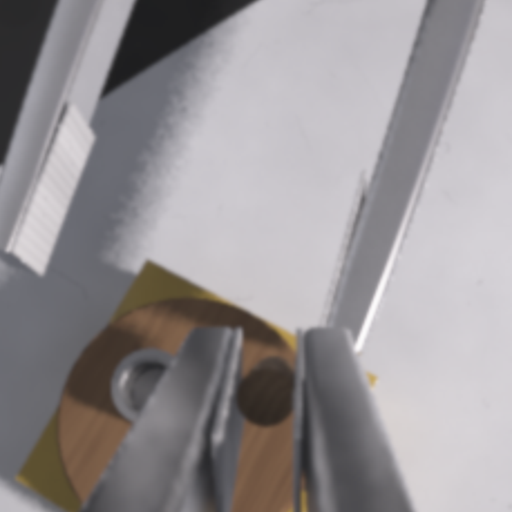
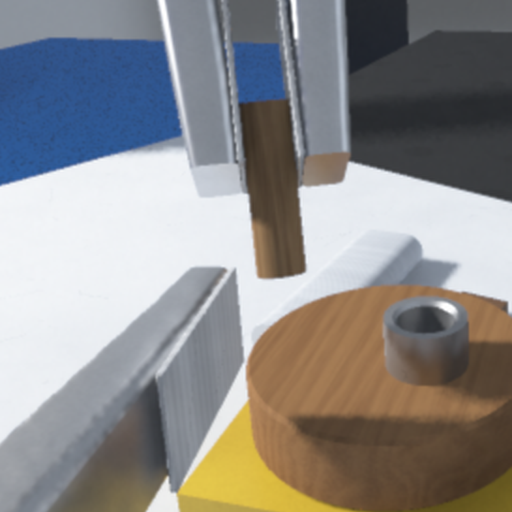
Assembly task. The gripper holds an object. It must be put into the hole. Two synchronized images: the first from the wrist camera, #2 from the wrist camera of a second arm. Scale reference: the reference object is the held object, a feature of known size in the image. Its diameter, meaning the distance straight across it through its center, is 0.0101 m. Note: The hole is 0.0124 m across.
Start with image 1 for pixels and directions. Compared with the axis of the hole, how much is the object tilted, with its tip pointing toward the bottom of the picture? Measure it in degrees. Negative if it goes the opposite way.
-16
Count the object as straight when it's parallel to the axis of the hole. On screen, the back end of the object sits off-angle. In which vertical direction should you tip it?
Up
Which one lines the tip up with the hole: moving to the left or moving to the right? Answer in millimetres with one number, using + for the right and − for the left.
-29.2
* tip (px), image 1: (274, 379)
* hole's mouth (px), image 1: (149, 386)
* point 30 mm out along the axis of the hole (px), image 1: (121, 359)
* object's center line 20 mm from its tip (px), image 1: (269, 389)
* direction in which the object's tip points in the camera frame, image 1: [0.08, 0.09, 0.99]
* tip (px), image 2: (281, 273)
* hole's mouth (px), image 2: (425, 316)
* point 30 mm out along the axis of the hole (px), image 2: (421, 183)
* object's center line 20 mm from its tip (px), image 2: (271, 174)
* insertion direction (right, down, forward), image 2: [0.04, 0.95, 0.32]
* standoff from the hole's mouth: 13.8 mm
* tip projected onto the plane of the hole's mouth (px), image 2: (287, 334)
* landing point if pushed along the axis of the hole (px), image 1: (276, 390)
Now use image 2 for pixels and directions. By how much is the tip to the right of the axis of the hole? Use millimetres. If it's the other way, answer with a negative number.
-29.0
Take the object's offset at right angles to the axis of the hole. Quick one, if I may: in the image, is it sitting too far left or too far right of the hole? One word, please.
left
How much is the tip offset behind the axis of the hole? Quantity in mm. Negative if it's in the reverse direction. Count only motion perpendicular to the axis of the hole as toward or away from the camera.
-3.2
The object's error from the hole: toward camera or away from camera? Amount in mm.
Toward camera, 3.2 mm.
